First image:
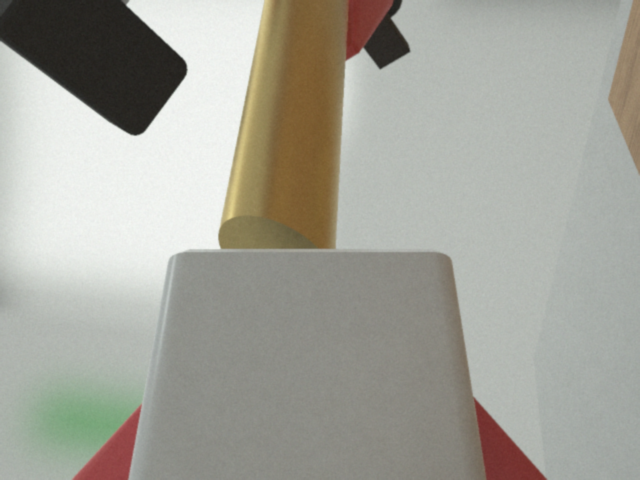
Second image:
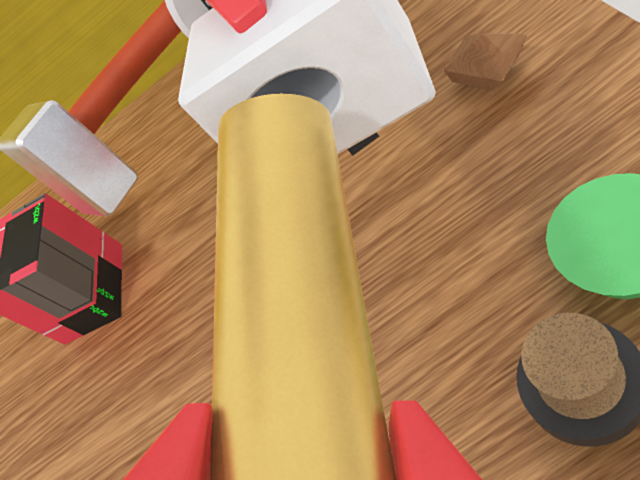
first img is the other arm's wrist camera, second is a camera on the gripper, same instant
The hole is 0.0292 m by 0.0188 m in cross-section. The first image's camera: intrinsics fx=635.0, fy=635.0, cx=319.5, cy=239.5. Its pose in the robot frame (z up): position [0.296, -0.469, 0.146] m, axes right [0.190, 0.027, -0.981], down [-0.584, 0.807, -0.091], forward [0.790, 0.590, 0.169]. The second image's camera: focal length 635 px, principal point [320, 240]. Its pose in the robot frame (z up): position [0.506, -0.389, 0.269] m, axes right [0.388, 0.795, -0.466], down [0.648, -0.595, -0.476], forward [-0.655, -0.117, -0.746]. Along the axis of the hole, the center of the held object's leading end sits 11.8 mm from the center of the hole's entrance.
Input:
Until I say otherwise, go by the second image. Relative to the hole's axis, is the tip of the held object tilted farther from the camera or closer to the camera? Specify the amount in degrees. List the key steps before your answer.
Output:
Tip at [274, 124]
50 mm back along its center line: [287, 281]
If it were straight, that would be at [278, 273]
The difference has a component of 8.6 px farther from the camera
At about 3.59 px/mm, that's 8.6 / 3.59 = 2.4 mm
Its rear end leans asin(2.4 / 50) = 3° that way, so its tip points closer to the camera
Final answer: 3° closer
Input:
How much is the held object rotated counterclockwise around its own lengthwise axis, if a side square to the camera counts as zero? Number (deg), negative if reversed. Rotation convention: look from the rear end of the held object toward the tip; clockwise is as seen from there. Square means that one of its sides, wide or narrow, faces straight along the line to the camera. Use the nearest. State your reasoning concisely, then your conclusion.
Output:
Across its tip, its midline runs from [219, 129] to [330, 118]
Square to the camera, that would run from [219, 127] to [330, 120]
So it's rolled about 2° counterclockwise
Final answer: 2
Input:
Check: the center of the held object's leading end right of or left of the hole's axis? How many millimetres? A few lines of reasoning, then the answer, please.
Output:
Tip at [274, 124], hole at [290, 109]
Gap along the axis ≈ 11.8 mm
Pushed straight in, it lands at [274, 98]
Its miss has a component of 15.7 px left
Scale that way ≈ 3.86 px/mm
Offset = 15.7 / 3.86 = 4.1 mm
Final answer: 4.1 mm left
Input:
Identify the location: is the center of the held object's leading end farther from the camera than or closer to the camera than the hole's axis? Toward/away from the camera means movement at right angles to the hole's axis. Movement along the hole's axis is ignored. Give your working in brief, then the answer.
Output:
The second image: tip at [274, 124], hole at [290, 109]
The first image: tip at [278, 261], hole at [306, 323]
Let g be the gap along the axis, d the offset away from the second image's camera, and s the offset to the right in the second image
s ≈ -4.1 mm
In the second image it looks 3.3 mm out along the axis: 0.54 g + 0.84 d + 0.02 s = 3.3
In the first image it looks 10.9 mm out along the axis: 0.86 g + 0.29 d - 0.41 s = 10.9
Solving: g = 12.0 mm, d = -3.7 mm
Final answer: Closer
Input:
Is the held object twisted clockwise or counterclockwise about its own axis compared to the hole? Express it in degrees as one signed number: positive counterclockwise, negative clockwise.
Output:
-30
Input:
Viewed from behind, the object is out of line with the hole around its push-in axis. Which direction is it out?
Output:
Clockwise
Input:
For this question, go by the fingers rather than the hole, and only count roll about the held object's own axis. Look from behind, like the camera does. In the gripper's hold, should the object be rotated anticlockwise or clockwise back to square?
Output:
It should be rotated clockwise by 3 degrees.
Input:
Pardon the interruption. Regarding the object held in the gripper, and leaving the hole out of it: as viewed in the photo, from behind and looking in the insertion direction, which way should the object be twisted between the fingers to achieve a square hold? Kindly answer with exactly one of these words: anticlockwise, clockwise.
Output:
clockwise
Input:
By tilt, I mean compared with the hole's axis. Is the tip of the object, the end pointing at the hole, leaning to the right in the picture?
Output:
No
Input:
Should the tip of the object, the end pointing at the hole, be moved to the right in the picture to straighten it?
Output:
Yes
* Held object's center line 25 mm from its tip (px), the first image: [290, 162]
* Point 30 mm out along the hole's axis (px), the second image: [294, 181]
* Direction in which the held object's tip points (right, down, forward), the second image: [-0.10, -0.73, 0.68]
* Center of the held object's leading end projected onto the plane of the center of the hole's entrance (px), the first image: [275, 319]
